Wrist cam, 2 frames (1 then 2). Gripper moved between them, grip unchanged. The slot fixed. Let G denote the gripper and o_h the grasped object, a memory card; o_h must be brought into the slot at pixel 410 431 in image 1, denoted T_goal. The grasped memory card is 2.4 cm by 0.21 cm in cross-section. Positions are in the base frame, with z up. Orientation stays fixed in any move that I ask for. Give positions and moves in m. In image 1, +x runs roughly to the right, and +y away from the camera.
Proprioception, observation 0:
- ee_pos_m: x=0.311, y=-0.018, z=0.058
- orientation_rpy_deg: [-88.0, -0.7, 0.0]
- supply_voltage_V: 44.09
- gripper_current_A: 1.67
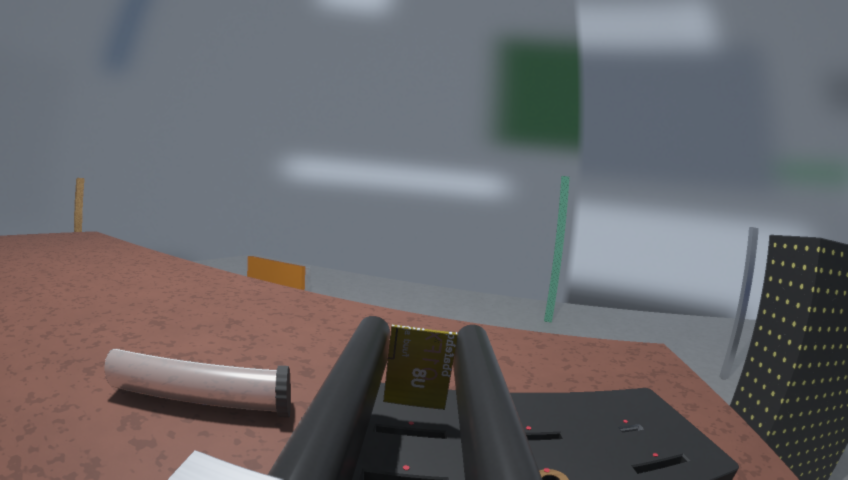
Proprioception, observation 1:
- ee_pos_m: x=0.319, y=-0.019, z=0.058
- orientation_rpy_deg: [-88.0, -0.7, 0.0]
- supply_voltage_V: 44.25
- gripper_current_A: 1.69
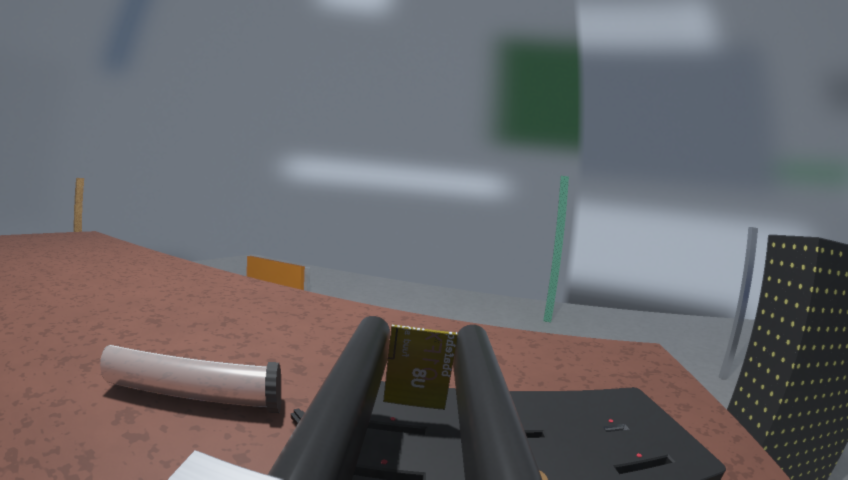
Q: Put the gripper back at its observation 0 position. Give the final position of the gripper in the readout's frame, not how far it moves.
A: x=0.311, y=-0.018, z=0.058

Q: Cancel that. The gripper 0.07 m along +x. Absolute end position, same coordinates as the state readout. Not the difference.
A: x=0.389, y=-0.019, z=0.058

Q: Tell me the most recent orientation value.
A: [-88.0, -0.7, 0.0]
